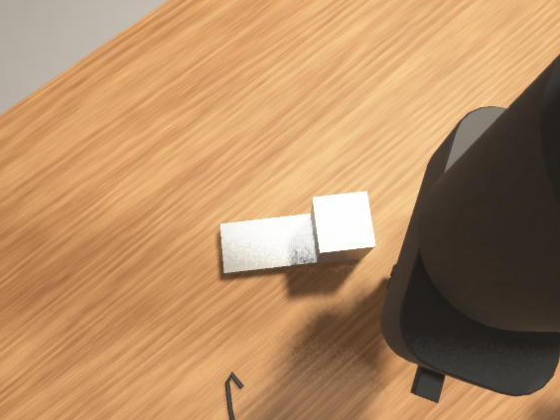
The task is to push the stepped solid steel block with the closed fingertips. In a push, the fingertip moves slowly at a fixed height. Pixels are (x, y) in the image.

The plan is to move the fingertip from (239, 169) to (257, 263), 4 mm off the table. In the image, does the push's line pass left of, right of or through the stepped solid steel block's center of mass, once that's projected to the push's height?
Left of it

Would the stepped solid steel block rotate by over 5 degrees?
Yes.
